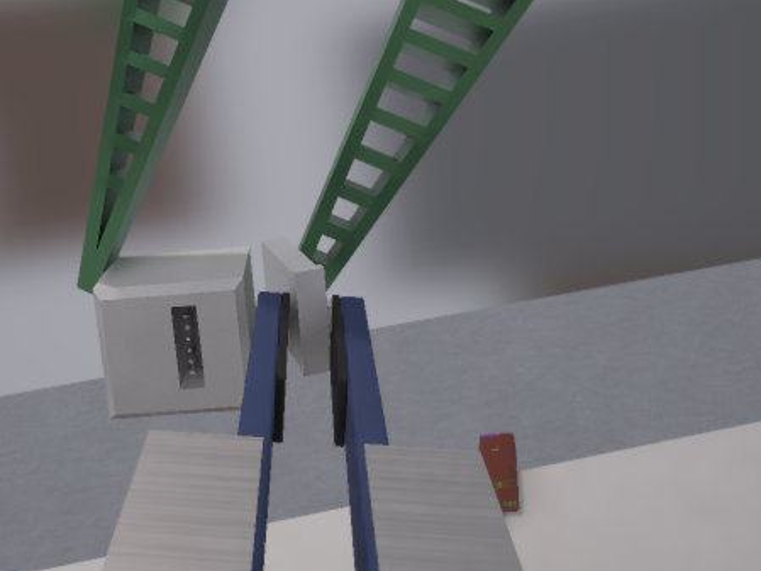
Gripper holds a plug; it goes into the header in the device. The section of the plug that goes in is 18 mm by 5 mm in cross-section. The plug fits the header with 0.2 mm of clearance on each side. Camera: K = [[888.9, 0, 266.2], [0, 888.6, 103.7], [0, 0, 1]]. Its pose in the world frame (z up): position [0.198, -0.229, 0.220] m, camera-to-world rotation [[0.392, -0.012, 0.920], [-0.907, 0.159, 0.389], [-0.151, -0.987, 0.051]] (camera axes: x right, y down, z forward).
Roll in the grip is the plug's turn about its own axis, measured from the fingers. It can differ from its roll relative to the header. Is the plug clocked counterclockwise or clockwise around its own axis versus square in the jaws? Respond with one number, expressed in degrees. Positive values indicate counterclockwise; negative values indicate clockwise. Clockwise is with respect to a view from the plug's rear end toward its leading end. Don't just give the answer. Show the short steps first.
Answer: Across its leading end, its midline runs from [264, 282] to [287, 278]
Square in the fingers, that would run from [264, 281] to [288, 280]
So it's rolled about 8° counterclockwise
Final answer: +8
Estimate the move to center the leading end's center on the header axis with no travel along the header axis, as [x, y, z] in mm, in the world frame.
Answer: [-4.6, 20.4, -11.9]
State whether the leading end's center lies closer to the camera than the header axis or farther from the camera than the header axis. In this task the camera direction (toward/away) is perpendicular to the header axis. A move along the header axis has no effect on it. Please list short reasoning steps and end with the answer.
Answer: Leading end at [276, 280], header at [188, 347]
Gap along the axis ≈ 0.8 mm
Pushed straight in, it lands at [276, 279]
Its miss has a component of 85.9 px closer to the camera
Scale that way ≈ 4.57 px/mm
Offset = 85.9 / 4.57 = 18.8 mm
Final answer: closer
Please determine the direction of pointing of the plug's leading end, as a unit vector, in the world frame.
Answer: [0.78, 0.59, 0.20]
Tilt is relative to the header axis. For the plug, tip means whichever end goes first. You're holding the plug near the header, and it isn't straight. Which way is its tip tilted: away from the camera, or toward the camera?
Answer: away
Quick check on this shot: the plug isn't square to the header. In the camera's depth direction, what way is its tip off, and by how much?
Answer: Away from the camera, 6°
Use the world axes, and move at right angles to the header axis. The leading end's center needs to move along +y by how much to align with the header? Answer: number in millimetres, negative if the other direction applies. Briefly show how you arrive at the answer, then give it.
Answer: Move right ≈ -14.9 mm, along [0.37, -0.86, -0.36]
Move farther from the camera ≈ 18.8 mm, along [0.05, 0.40, -0.91]
y: -14.9 × -0.86 + 18.8 × 0.4 = 20.3 mm
Final answer: +20.3
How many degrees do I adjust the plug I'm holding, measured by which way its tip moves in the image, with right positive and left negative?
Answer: 17°
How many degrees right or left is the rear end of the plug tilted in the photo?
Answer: 17° right.
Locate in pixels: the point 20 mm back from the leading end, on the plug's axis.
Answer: [306, 314]
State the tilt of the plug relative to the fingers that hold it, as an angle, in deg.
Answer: 18°
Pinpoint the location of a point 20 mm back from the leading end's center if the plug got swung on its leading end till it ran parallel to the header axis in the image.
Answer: [272, 318]
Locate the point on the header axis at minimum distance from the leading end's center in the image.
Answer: [187, 349]
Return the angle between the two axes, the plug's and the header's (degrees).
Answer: 18°
